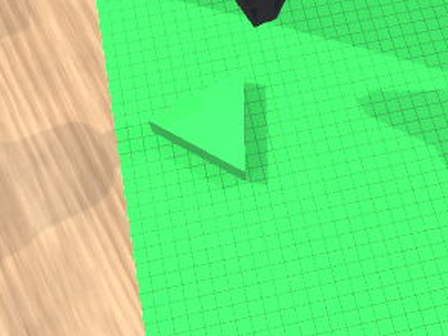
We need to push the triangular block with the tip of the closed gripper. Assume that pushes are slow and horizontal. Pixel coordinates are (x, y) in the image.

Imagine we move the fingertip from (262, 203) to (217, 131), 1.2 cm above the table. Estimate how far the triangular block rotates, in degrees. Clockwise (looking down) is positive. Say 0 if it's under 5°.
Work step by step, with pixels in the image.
In the image, it goes mostly up.
The center of mass is at (212, 124).
The push's line passes through the center of mass.
Pushing up, through the center of mass, slides it with almost no turn.
Answer: 0
